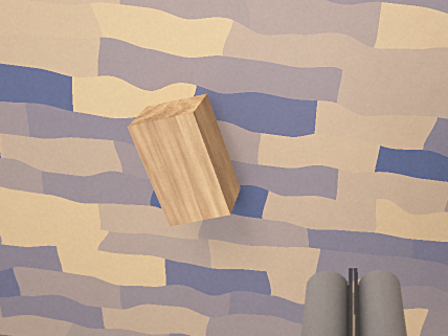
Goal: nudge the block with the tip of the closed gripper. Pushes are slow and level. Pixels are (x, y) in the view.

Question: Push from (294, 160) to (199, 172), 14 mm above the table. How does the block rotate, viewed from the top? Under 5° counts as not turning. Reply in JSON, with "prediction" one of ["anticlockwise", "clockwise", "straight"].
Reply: {"prediction": "clockwise"}

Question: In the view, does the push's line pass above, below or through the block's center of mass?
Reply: Below it

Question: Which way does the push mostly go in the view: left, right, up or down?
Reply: left
